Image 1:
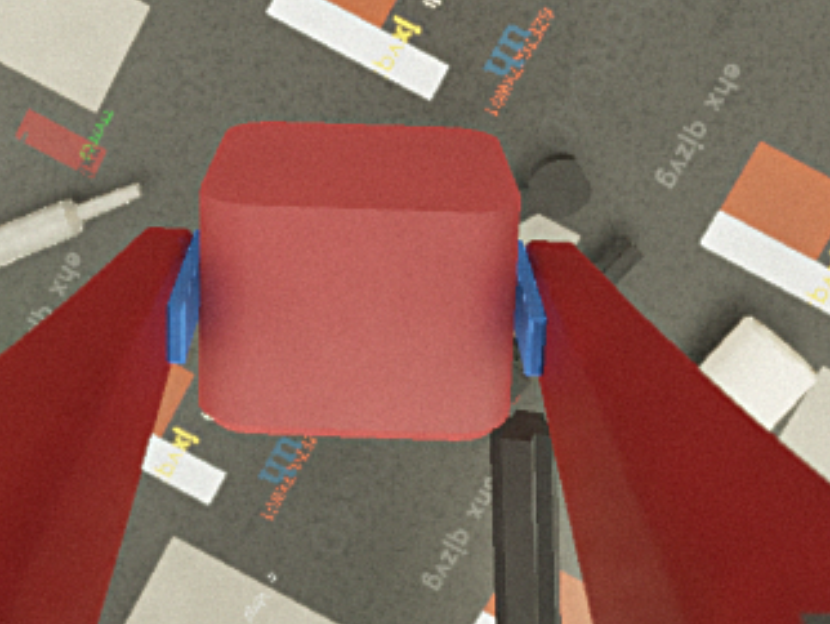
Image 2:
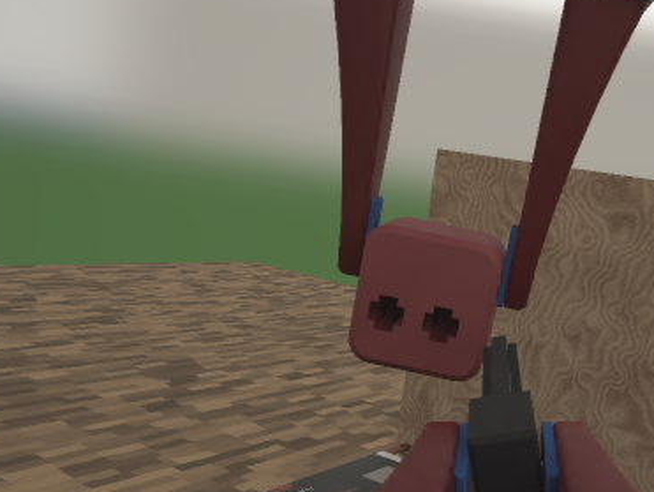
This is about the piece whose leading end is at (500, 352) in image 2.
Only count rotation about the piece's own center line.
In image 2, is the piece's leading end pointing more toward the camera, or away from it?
away
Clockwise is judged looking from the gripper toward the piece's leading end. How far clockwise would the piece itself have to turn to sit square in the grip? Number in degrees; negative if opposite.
8
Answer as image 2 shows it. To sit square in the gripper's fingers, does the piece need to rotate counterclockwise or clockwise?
clockwise
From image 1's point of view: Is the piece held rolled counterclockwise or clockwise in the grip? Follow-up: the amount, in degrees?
8° clockwise
